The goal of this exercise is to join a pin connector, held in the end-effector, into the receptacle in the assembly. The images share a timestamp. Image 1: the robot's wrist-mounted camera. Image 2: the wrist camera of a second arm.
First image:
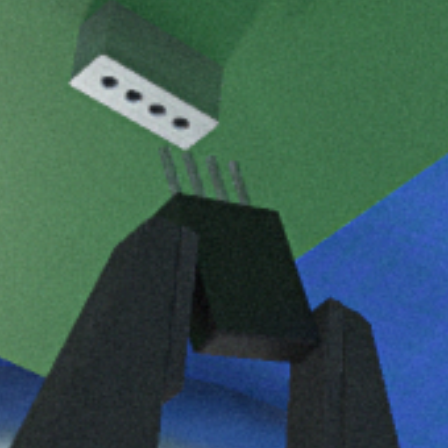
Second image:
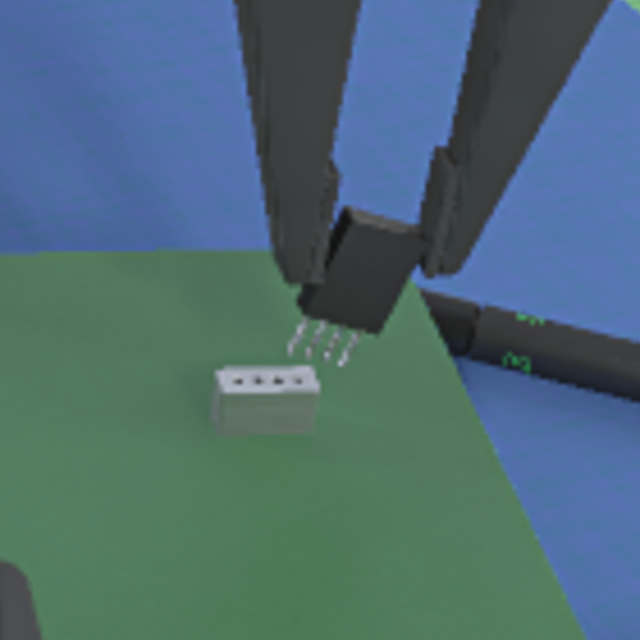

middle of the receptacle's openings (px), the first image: (145, 103)
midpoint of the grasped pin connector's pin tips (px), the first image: (199, 156)
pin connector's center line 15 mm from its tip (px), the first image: (243, 297)
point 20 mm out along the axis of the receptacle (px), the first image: (120, 283)
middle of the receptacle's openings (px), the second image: (268, 379)
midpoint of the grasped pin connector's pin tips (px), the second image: (316, 358)
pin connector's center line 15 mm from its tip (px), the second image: (368, 258)
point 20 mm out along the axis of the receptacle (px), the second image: (291, 248)
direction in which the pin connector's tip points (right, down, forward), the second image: [-0.40, 0.80, 0.45]
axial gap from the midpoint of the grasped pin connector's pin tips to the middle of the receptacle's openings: 2.9 mm
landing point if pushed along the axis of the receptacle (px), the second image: (312, 376)
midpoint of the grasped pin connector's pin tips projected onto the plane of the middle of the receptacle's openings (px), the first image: (201, 132)
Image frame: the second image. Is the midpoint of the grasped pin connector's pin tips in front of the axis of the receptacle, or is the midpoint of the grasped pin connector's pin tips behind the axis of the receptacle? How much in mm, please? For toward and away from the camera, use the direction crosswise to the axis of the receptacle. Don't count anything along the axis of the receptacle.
2.3 mm behind
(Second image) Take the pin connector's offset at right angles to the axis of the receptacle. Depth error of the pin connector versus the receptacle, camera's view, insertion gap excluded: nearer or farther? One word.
farther
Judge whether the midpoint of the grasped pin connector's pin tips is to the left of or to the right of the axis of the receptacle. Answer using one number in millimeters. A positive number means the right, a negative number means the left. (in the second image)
5.5
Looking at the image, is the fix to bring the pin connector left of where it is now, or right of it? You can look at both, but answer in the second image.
The fix is to bring it left.
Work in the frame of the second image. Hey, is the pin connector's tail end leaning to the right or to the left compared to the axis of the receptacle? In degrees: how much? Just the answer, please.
15° right
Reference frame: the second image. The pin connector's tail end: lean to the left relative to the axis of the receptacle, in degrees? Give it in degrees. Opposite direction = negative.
-15
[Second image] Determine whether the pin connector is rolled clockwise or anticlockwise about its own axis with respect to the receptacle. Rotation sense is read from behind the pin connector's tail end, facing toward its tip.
anticlockwise
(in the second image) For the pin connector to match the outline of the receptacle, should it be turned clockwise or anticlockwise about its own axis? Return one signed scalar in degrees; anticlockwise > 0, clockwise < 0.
-3
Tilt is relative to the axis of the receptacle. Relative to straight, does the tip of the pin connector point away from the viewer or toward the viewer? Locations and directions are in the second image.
toward
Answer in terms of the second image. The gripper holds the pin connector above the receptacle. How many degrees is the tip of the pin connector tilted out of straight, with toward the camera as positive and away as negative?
+13°
